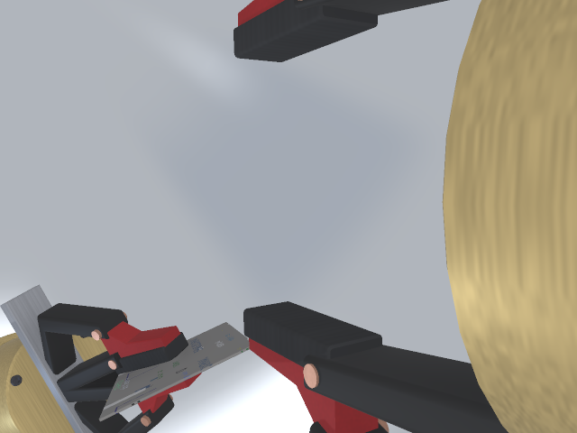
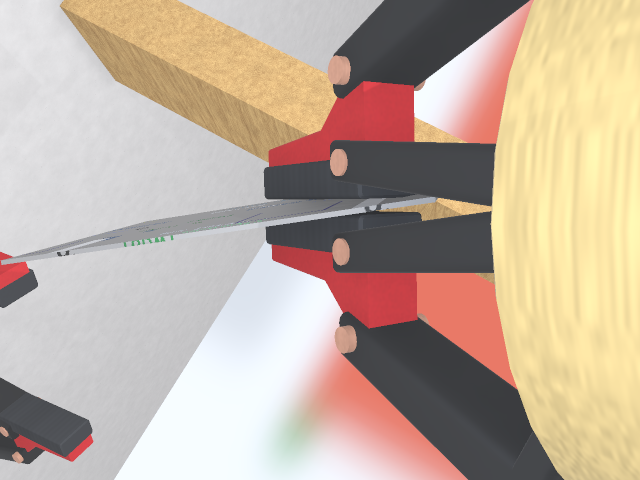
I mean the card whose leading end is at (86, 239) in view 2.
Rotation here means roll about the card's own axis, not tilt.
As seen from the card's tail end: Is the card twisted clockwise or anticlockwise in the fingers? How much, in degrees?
anticlockwise, 5°
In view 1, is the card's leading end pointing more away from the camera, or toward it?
toward
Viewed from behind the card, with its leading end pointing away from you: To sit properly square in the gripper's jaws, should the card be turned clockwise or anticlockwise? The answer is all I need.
clockwise
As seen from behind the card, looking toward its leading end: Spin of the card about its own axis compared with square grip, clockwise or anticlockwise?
anticlockwise
